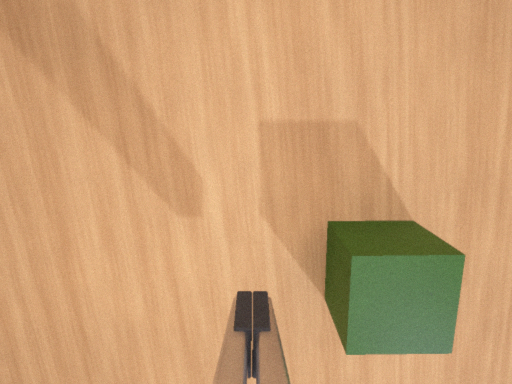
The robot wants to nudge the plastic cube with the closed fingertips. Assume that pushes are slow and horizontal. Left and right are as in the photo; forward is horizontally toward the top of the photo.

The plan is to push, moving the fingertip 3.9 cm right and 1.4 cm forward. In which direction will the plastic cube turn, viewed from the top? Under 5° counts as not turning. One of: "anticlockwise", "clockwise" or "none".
clockwise
